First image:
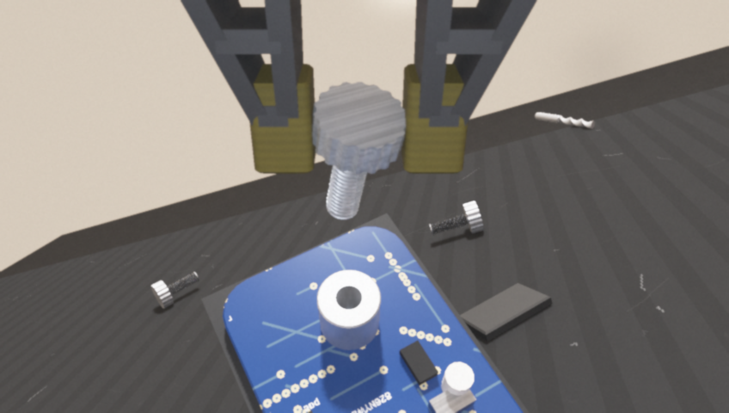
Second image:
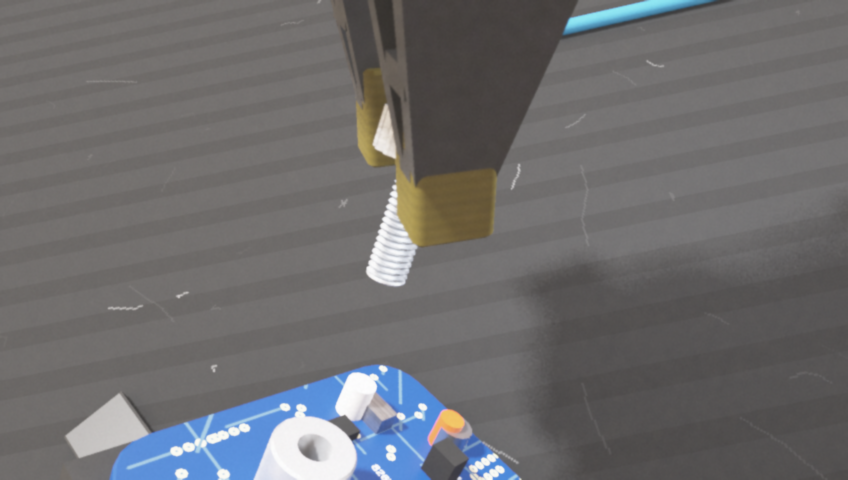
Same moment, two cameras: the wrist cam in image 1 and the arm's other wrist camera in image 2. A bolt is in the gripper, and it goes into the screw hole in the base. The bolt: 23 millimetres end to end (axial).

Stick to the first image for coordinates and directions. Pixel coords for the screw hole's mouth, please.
(348, 297)

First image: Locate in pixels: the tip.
(341, 207)

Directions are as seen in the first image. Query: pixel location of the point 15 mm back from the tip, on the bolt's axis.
(353, 151)

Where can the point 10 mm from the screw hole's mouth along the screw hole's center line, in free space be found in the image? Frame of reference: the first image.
(348, 276)

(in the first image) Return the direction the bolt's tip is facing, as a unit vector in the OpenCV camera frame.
[-0.15, 0.60, 0.79]

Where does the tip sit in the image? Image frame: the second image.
(385, 277)

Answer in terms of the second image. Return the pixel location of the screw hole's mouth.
(315, 447)

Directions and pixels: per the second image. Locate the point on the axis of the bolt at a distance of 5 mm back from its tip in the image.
(395, 246)

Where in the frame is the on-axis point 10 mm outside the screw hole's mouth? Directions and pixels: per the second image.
(335, 402)

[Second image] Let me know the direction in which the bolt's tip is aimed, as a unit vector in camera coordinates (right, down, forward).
[-0.31, 0.91, 0.27]

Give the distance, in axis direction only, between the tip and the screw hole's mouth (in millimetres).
34.5

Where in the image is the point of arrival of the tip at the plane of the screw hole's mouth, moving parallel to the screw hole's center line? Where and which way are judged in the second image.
(310, 450)

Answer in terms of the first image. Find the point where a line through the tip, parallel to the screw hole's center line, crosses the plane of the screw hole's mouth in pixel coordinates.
(345, 293)

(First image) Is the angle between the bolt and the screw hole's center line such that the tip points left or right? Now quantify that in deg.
8.6 degrees left

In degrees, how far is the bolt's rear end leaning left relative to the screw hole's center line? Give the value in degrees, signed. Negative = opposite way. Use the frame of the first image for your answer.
-8.6

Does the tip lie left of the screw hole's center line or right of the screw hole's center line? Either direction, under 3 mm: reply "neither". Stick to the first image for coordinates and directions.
neither

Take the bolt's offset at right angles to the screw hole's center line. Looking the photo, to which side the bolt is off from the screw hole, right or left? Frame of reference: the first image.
Left

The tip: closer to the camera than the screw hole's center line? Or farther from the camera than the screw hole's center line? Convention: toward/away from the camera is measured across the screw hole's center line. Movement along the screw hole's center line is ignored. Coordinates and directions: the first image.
farther

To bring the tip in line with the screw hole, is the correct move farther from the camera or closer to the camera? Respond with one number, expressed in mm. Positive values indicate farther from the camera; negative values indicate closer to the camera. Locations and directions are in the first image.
-1.0

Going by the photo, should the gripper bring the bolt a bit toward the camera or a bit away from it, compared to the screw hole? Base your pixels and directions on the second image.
A bit away from the camera, 1.1 mm.

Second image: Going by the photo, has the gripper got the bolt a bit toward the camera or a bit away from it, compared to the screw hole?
A bit toward the camera, 1.1 mm.
